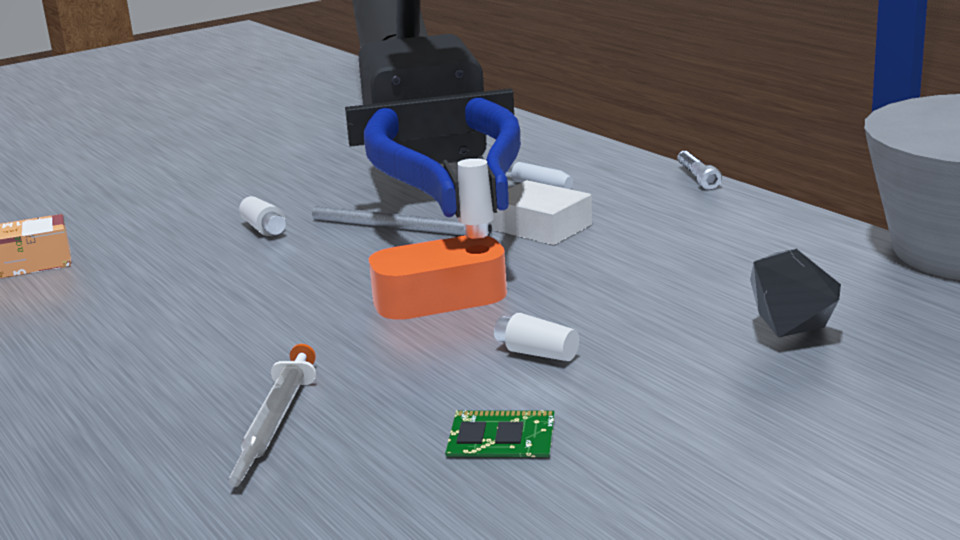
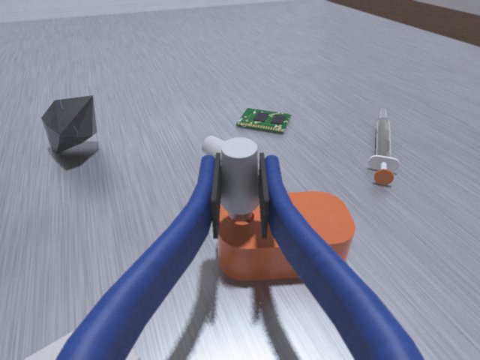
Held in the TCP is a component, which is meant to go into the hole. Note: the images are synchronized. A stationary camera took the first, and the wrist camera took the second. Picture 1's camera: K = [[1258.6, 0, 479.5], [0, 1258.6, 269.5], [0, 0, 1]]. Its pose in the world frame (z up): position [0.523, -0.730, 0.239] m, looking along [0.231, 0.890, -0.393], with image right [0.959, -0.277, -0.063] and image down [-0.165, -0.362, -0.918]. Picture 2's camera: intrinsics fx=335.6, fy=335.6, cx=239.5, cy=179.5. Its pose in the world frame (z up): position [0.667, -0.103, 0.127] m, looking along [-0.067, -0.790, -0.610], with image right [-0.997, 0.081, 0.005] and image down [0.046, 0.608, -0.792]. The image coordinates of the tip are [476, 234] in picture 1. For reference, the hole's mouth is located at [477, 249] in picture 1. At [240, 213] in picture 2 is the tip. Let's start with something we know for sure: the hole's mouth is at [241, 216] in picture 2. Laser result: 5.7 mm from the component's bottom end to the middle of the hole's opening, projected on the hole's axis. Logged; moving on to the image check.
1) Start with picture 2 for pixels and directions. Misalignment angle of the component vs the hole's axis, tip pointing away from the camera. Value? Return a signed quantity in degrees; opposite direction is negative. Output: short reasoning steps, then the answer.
If it were straight, the component would be seen about 47° from end-on
It's seen about 44° from end-on
Its tail end leans 47 - 44 = 3° towards the camera, so its tip points away from the camera
So: 3
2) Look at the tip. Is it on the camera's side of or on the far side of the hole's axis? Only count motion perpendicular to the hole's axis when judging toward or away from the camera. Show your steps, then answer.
Picture 2: tip at [240, 213], hole at [241, 216]
Picture 1: tip at [476, 234], hole at [477, 249]
Let g be the gap along the axis, d the offset away from picture 2's camera, and s the offset to the right in picture 2
s ≈ -0.7 mm
In picture 2 it looks 1.3 mm out along the axis: 0.72 g + 0.69 d = 1.3
In picture 1 it looks 6.8 mm out along the axis: 0.93 g - 0.37 d - 0.06 s = 6.8
Solving: g = 5.7 mm, d = -4.0 mm
So: Camera's side
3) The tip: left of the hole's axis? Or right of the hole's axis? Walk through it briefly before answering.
Tip at [240, 213], hole at [241, 216]
Gap along the axis ≈ 5.7 mm
Pushed straight in, it lands at [240, 222]
Its miss has a component of 1.7 px left
Scale that way ≈ 2.24 px/mm
Offset = 1.7 / 2.24 = 0.8 mm
So: Left
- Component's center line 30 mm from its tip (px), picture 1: [472, 171]
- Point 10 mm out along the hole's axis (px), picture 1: [476, 229]
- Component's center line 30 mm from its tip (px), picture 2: [239, 156]
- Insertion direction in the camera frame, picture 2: [0.00, 0.79, 0.61]
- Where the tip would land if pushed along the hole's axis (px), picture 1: [477, 246]
